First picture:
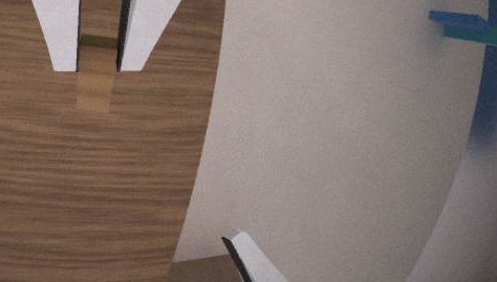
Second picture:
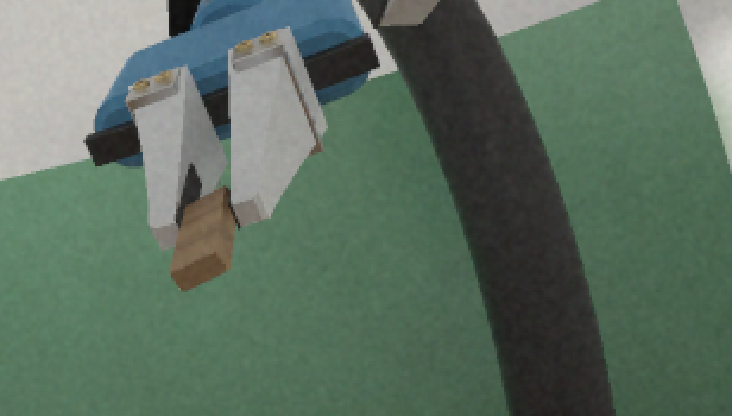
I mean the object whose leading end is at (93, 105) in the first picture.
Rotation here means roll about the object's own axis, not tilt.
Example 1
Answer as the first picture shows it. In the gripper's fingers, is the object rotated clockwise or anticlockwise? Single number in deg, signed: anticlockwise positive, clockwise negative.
-11.1
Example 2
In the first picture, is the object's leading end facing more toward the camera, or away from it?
away
